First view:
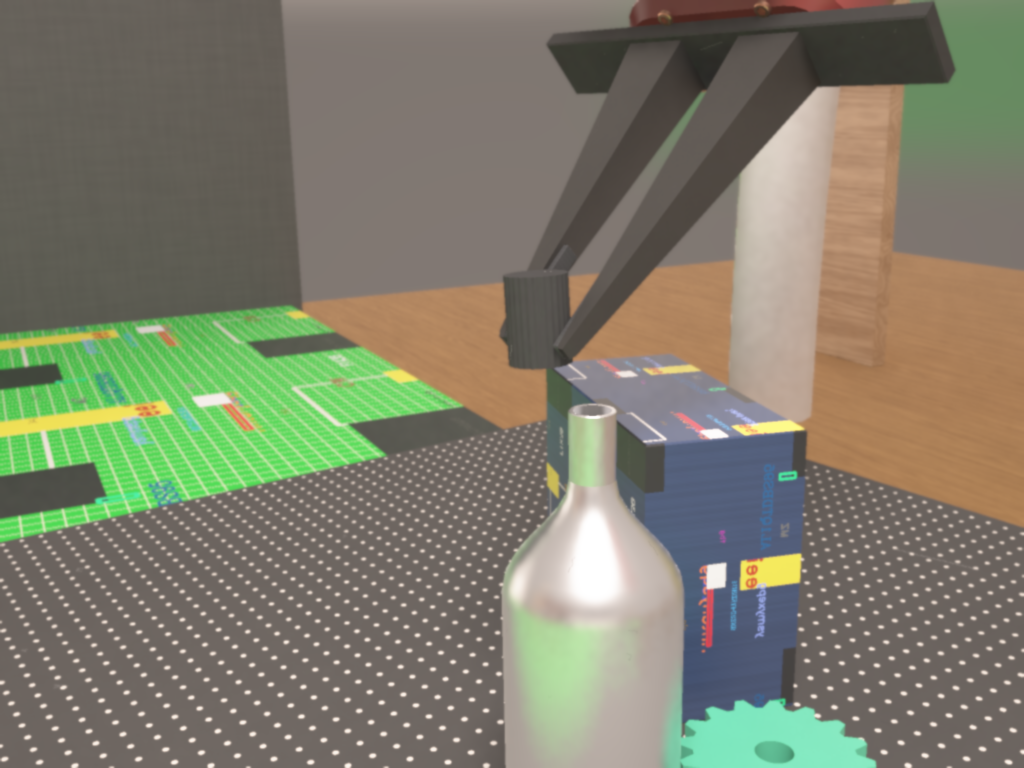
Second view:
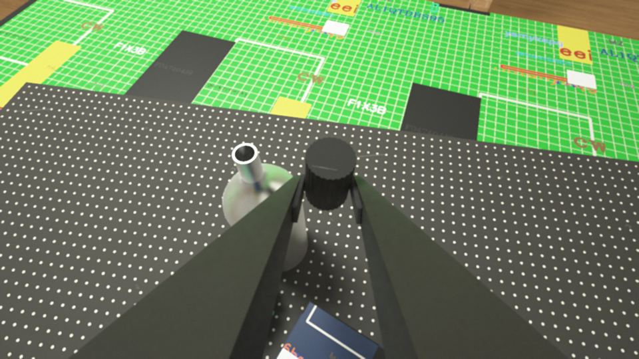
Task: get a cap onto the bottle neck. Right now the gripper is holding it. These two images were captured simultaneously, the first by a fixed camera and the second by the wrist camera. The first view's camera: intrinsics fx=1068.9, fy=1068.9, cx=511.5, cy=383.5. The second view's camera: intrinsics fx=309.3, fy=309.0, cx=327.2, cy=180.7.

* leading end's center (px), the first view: (540, 363)
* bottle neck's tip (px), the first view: (592, 410)
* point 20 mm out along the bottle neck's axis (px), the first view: (592, 325)
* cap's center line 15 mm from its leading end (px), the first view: (537, 307)
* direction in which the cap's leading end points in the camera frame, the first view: [0.06, 0.98, 0.21]
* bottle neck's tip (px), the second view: (244, 153)
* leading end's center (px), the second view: (326, 191)
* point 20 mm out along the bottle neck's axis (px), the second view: (232, 122)
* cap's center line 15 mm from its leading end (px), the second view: (329, 171)
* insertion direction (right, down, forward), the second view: [-0.01, 0.50, 0.87]
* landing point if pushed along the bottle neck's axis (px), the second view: (326, 193)
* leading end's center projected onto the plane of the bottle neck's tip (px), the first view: (540, 370)

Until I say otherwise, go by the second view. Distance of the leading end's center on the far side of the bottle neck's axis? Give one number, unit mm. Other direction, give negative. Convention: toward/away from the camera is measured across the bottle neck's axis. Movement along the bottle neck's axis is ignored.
-27.7

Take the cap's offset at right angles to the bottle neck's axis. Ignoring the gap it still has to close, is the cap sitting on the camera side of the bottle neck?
Yes

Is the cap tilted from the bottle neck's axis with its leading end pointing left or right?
left

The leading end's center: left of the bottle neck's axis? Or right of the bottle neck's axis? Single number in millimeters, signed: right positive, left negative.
+29.6

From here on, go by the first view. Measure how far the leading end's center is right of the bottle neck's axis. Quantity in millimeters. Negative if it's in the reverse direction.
-12.7
